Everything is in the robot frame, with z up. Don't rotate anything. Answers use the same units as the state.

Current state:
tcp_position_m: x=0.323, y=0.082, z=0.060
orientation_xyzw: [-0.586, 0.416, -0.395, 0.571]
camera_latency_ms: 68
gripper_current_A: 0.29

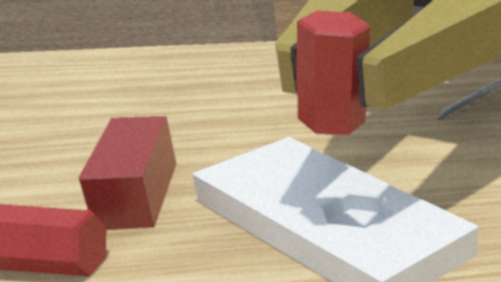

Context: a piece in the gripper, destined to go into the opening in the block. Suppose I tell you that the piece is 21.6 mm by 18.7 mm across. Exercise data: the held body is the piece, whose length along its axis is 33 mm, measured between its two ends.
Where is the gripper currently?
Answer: x=0.323, y=0.082, z=0.060
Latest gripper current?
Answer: 0.29 A
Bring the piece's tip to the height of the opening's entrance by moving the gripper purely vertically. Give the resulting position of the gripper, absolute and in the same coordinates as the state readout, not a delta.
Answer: x=0.323, y=0.082, z=0.027
